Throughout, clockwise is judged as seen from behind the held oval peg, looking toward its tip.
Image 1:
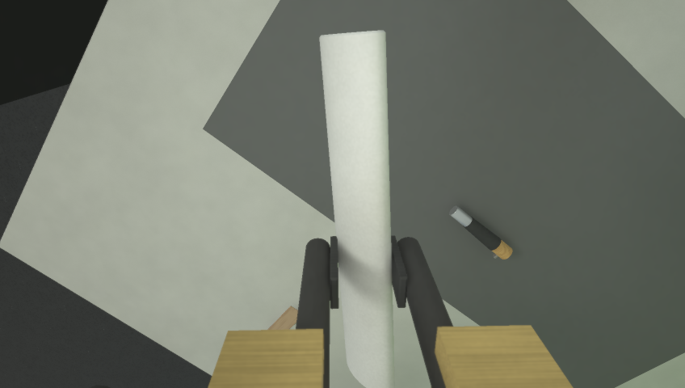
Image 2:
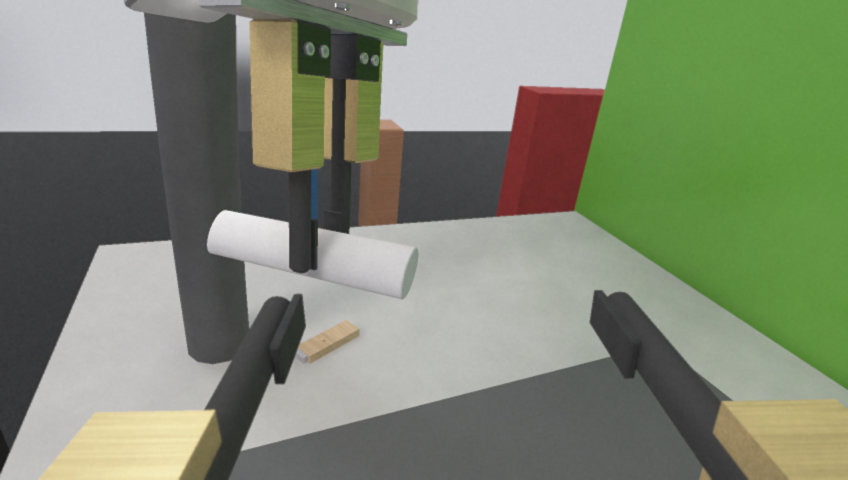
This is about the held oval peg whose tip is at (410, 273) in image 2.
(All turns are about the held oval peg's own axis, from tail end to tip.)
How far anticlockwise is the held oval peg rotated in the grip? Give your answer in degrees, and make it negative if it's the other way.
+32
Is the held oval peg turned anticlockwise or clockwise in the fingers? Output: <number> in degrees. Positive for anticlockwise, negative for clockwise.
+32
